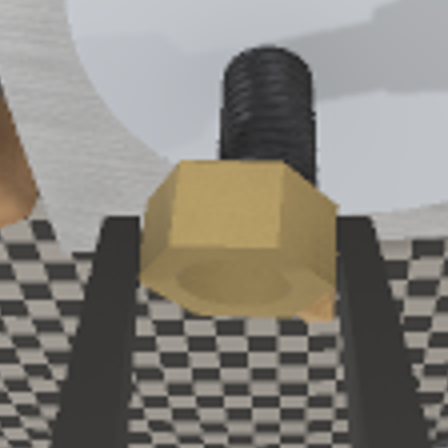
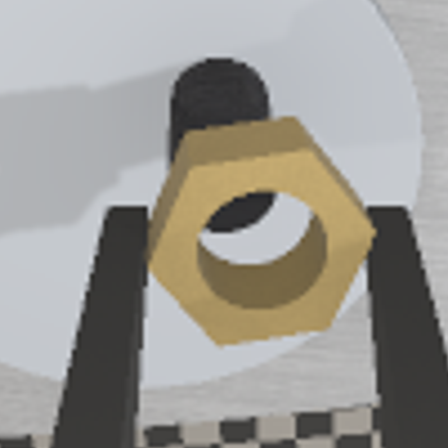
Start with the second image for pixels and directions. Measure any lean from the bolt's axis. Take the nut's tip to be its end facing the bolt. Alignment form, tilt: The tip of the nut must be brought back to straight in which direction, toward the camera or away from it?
The tip must be brought back 13° toward the camera.

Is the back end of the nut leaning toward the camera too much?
Yes

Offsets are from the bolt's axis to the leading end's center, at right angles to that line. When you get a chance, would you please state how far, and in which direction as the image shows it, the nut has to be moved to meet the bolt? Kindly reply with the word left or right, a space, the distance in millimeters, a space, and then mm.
left 4 mm

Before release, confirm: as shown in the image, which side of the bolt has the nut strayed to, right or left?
Right

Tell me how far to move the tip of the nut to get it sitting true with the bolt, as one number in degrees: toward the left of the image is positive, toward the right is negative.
-4°
